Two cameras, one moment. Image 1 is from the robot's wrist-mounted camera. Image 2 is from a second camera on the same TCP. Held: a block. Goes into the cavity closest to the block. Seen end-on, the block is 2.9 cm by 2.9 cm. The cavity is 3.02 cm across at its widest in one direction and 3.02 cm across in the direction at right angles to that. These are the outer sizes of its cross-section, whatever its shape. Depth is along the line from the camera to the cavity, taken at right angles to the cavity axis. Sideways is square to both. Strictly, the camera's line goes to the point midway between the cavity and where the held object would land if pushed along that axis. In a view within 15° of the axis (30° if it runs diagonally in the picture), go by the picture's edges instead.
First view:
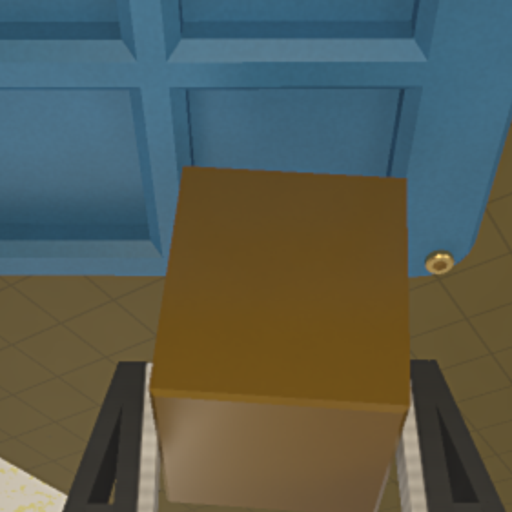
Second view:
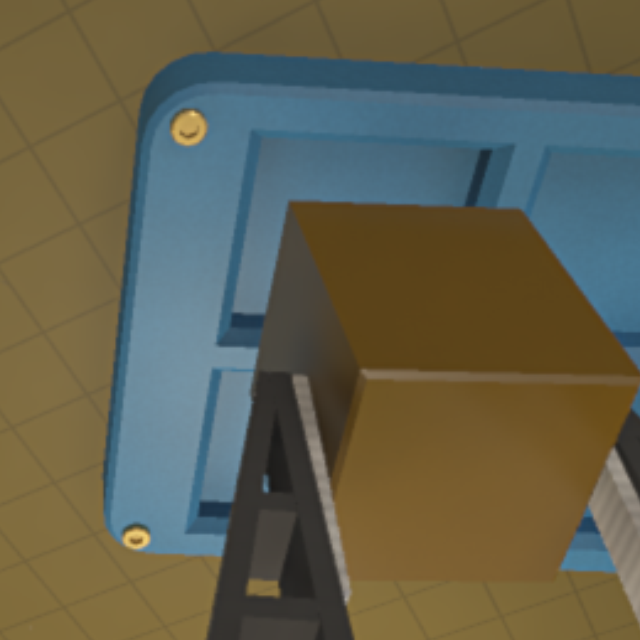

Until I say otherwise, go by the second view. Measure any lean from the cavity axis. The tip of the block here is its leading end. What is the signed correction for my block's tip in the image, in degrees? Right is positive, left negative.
4°
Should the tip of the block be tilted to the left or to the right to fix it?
The tip should be tilted to the right.
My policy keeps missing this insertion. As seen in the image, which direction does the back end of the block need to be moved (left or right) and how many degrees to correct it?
Left, 4 degrees
